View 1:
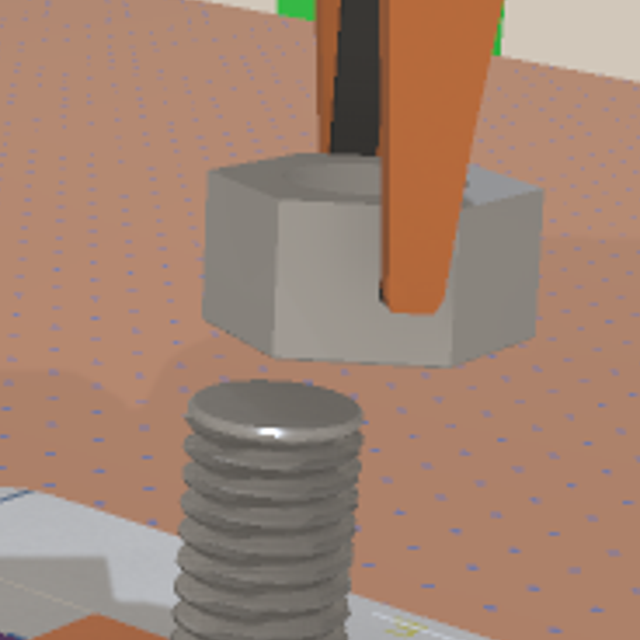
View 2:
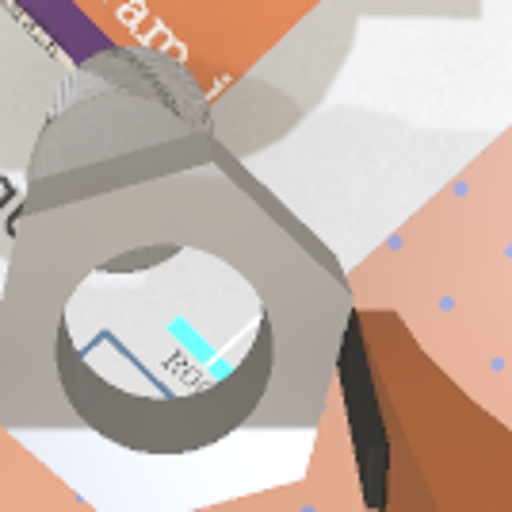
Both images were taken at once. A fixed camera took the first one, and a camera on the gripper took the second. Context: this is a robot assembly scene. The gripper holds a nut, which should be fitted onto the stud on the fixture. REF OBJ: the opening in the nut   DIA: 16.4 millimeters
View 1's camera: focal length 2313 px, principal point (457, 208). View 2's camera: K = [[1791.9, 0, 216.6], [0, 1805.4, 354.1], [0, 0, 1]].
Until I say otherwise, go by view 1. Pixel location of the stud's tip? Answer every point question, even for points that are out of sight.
(276, 403)

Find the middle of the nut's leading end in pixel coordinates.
(368, 330)

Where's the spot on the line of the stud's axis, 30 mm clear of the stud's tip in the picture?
(302, 62)

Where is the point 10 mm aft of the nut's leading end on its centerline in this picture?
(373, 219)

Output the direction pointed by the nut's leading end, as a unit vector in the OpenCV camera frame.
[-0.05, 0.98, 0.18]

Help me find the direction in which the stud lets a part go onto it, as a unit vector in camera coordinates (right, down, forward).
[-0.09, 0.98, 0.20]

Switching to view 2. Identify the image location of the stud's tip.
(118, 186)

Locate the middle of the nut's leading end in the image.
(163, 303)

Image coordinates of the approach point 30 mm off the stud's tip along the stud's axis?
(95, 287)

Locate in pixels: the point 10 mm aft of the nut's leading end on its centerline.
(164, 338)

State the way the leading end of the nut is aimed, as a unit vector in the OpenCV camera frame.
[-0.04, -0.29, 0.96]

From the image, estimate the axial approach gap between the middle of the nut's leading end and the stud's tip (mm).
5.7 mm

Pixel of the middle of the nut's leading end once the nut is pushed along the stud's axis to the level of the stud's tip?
(165, 283)

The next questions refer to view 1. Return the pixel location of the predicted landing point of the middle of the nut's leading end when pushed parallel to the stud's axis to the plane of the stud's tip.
(363, 392)

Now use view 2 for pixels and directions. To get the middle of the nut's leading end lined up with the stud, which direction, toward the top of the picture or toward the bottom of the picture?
up

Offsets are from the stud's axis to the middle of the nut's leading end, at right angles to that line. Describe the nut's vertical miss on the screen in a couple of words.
Too far down

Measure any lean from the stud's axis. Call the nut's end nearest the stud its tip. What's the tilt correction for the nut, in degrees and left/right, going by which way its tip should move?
2° right

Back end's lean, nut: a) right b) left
a

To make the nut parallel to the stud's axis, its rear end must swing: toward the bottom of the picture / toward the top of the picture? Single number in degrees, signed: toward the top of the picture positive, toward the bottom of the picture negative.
-1
